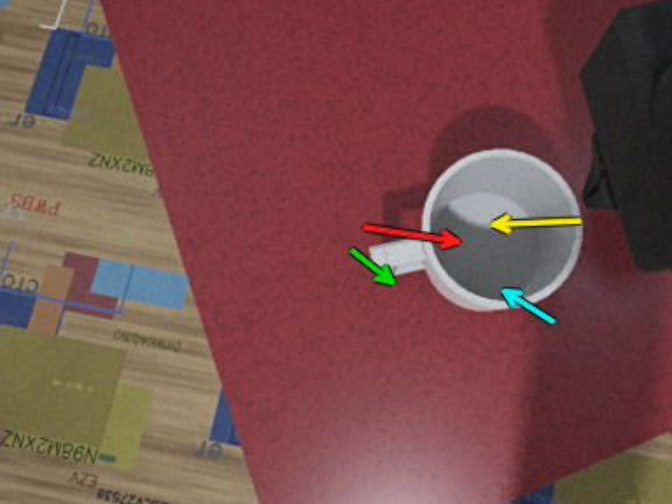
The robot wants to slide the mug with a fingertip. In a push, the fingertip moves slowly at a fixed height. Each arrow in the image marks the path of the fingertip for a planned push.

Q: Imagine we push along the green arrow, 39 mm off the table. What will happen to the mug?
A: It slides, and turns counterclockwise by about 20° (seen from above).
